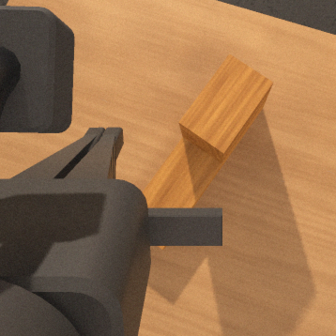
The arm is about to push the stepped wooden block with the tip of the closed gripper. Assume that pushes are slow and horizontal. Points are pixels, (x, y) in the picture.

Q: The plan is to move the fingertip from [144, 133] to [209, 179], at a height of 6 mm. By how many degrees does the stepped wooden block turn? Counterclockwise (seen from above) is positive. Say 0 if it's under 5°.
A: 42
